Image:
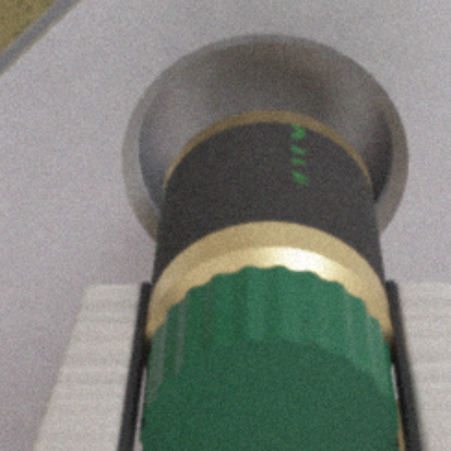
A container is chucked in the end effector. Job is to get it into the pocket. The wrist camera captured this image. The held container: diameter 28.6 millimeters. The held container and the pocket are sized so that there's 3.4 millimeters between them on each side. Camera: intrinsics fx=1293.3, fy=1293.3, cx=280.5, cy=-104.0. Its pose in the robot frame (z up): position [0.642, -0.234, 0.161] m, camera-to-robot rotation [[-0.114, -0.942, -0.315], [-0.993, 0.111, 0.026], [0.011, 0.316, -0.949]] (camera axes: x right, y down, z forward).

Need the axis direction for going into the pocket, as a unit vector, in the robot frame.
[0.00, 0.00, -1.00]
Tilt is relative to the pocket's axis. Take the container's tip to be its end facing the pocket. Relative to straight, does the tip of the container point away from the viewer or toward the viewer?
toward
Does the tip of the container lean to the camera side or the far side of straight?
It leans to the camera side, by 2°.
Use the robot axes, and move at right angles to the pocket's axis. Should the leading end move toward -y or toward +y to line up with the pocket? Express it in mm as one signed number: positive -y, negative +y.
0.2
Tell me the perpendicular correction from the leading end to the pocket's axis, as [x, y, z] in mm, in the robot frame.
[4.2, -0.2, 0.0]
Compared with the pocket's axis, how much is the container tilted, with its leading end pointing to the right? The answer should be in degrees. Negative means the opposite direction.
0
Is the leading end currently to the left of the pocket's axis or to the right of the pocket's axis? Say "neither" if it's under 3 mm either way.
neither
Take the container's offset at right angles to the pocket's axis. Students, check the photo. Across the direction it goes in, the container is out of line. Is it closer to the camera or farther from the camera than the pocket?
Farther
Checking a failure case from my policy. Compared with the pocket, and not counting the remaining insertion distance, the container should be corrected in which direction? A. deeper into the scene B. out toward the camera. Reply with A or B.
B
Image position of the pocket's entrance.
[265, 165]
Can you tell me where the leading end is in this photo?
[267, 194]
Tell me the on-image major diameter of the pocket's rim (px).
257 px
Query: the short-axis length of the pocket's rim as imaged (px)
226 px
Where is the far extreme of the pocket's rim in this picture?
[265, 275]
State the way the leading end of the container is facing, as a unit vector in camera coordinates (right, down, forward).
[-0.02, -0.35, 0.94]
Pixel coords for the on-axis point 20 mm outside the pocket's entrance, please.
[265, 248]
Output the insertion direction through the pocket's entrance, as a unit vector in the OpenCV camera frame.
[-0.01, -0.32, 0.95]
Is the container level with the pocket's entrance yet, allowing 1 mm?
Yes
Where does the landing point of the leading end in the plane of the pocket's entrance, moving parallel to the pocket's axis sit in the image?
[267, 191]
